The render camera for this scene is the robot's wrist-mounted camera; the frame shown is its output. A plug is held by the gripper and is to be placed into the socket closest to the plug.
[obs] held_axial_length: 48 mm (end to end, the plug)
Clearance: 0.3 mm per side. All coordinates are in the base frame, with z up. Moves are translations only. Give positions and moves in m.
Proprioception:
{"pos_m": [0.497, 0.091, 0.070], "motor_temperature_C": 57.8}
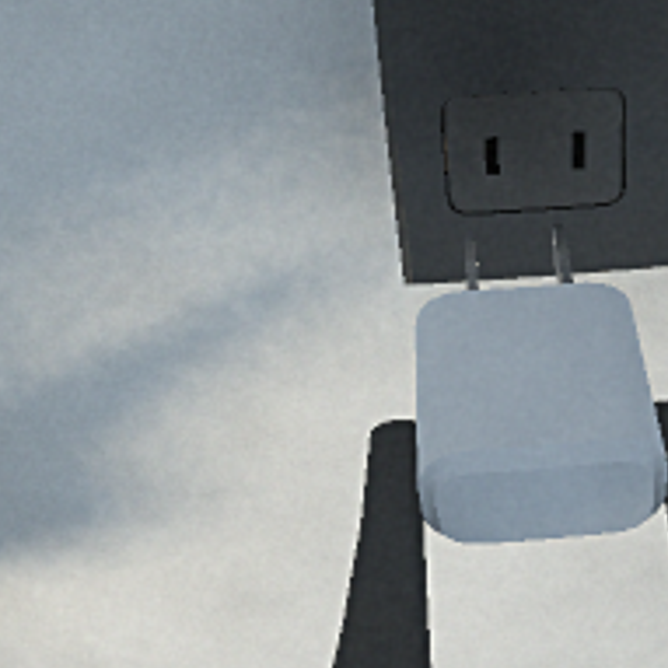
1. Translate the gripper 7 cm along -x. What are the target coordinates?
[0.427, 0.091, 0.070]
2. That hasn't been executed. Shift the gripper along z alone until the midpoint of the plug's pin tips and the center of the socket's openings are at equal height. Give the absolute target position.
[0.497, 0.091, 0.060]
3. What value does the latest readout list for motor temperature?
57.8 C
